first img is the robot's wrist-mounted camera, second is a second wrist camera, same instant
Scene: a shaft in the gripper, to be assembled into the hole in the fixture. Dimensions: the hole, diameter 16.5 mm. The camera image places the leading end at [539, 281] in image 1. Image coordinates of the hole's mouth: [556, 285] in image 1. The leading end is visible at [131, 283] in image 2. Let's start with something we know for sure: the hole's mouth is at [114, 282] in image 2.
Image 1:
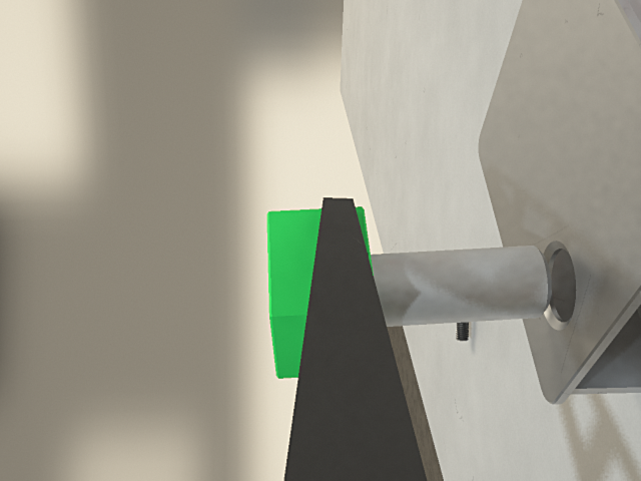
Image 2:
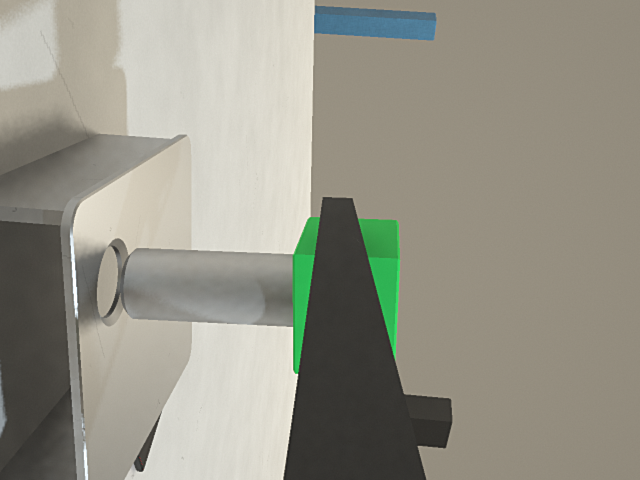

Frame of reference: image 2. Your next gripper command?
Swing the shaft's tail end 2 degrees down in the image and 2 degrees farther from the camera, pivoting on its leading end. Move the shaft 1 mm closer to the camera. Then slide it straight in.
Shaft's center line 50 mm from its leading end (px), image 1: [316, 293]
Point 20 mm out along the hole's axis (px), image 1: [468, 286]
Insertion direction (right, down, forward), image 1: [1.00, -0.01, 0.07]
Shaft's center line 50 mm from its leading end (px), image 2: [351, 293]
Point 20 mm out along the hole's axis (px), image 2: [201, 289]
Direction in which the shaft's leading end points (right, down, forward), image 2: [-1.00, -0.04, 0.09]
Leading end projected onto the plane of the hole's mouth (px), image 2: [116, 281]
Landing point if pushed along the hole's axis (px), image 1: [555, 280]
